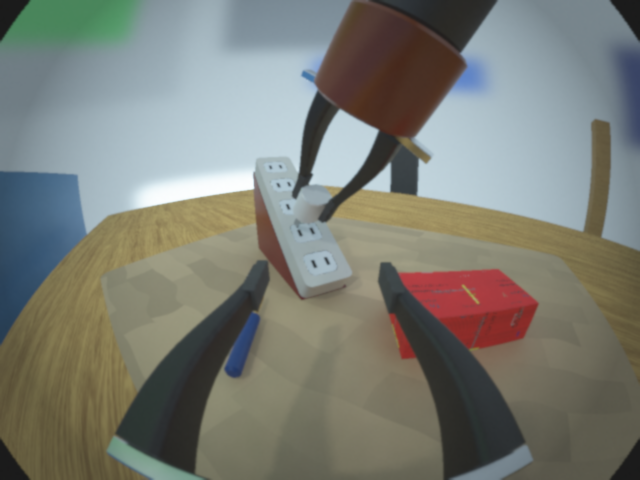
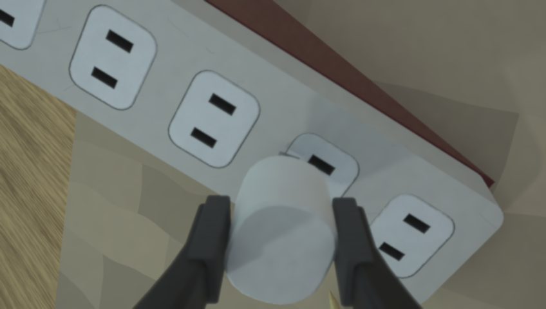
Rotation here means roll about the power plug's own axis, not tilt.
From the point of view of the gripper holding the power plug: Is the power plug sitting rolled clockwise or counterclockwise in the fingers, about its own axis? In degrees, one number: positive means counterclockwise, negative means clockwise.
-19.2
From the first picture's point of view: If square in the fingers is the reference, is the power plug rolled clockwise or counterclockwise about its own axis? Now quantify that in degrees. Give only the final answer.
clockwise, 19.2 deg
